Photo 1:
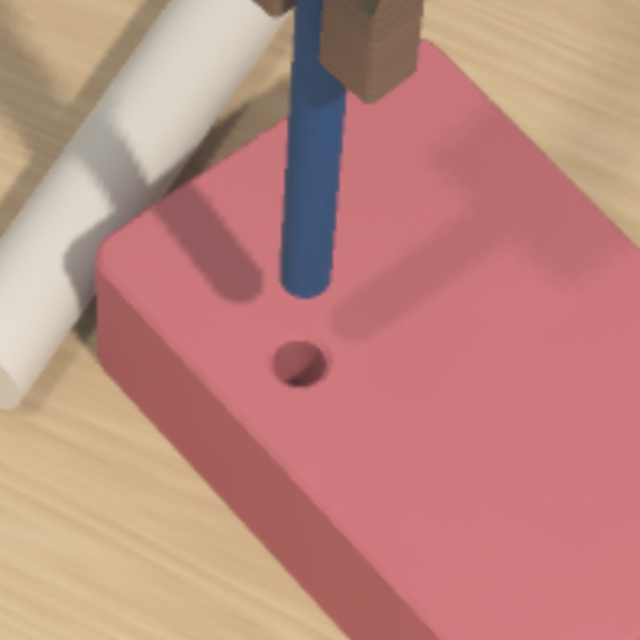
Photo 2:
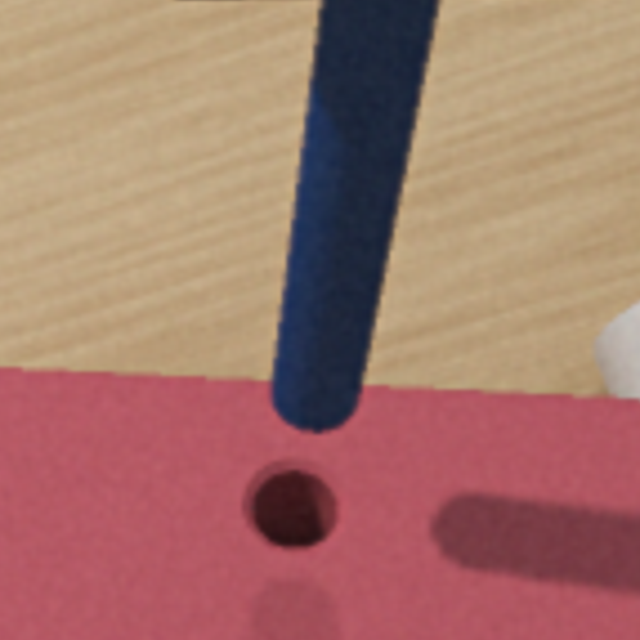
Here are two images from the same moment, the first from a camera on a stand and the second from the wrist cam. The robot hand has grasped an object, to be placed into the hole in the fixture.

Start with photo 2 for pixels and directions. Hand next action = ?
It's lined up and straight, so slide it straight in.
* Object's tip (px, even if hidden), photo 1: [304, 279]
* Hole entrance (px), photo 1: [299, 360]
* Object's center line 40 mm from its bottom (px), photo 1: [318, 89]
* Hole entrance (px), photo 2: [295, 505]
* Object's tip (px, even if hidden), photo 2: [314, 396]
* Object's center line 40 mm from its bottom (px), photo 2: [366, 85]
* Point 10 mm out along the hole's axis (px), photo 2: [305, 451]
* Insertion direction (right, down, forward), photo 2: [0.09, 0.39, 0.92]
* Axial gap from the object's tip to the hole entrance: 19 mm
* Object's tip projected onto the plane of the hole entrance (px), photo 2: [295, 505]
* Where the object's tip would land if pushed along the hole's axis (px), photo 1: [299, 360]
